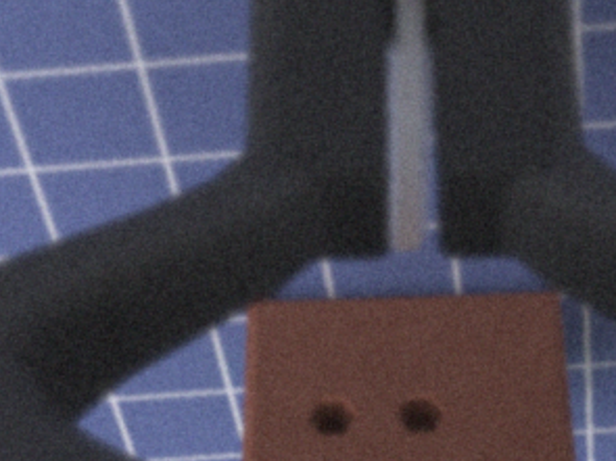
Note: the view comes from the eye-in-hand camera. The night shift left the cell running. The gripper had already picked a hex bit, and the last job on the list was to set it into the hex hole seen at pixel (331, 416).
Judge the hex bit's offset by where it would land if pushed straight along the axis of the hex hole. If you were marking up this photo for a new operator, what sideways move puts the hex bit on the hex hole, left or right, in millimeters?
Left, 7.8 mm

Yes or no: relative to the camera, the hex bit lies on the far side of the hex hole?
Yes

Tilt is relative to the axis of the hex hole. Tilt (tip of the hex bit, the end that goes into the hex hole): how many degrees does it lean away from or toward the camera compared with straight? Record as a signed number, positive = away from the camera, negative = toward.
9°

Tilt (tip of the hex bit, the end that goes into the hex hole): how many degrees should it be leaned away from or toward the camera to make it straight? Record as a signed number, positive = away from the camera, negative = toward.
-9°
